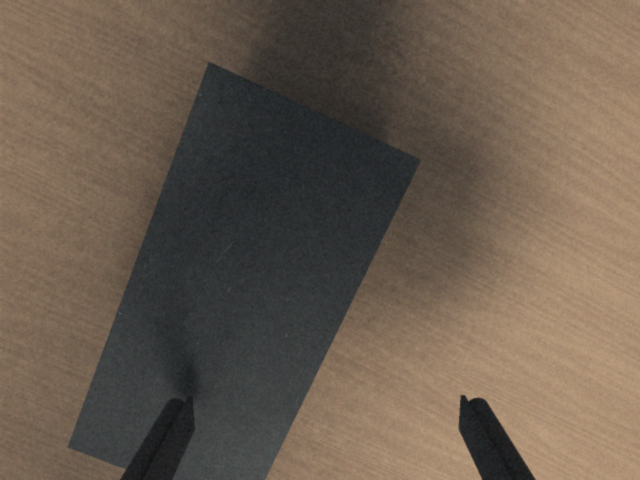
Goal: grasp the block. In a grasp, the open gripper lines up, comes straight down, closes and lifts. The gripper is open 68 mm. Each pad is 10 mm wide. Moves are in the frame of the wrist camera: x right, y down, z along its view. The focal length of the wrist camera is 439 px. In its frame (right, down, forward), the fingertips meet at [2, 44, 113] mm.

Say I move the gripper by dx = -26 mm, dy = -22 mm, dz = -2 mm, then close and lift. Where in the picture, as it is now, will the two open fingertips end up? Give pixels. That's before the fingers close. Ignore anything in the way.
[86, 327] and [356, 326]

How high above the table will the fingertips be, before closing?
67 mm

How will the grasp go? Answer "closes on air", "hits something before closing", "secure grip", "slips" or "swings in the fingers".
closes on air
